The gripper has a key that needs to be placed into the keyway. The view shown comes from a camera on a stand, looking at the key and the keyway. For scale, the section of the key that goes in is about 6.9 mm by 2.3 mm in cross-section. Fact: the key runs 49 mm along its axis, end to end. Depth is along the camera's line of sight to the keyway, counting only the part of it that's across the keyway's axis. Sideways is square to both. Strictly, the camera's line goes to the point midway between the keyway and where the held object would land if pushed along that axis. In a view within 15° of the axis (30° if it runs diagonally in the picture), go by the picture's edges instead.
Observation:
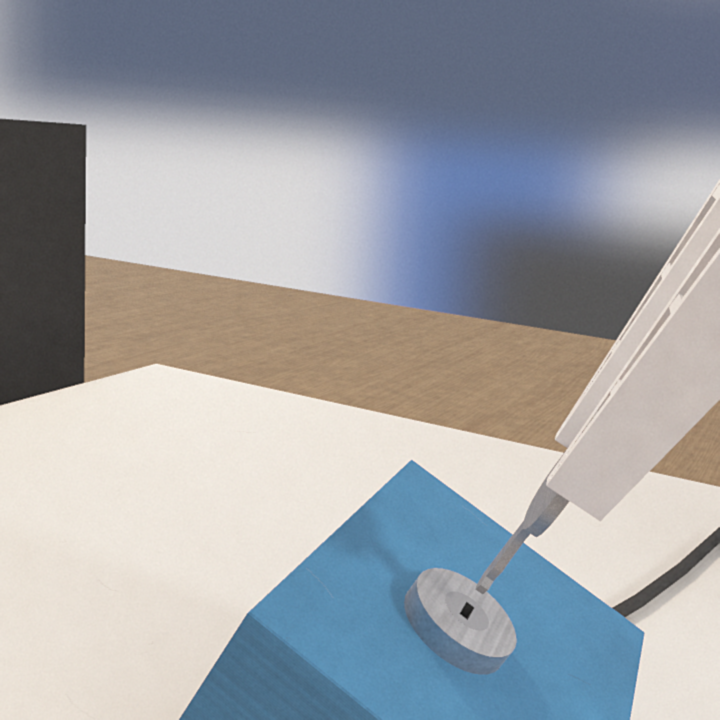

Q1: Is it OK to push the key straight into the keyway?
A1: No. Turn the key 7° clockwise, as seen from its back end. Move the key 0.6 mm right. Then push it straight in.

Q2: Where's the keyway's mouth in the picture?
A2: (467, 610)

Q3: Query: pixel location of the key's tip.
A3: (479, 589)

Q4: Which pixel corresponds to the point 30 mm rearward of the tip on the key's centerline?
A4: (547, 501)

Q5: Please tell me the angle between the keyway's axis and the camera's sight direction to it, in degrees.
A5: 60°

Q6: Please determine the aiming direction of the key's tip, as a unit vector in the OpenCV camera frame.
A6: [-0.49, 0.79, 0.36]

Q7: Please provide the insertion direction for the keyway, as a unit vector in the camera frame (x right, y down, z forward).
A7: [-0.49, 0.79, 0.36]

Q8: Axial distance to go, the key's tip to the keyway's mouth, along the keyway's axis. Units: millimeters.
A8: 6.9 mm

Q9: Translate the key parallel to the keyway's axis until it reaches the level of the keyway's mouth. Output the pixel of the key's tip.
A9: (465, 609)

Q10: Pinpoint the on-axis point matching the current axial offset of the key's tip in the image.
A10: (481, 591)
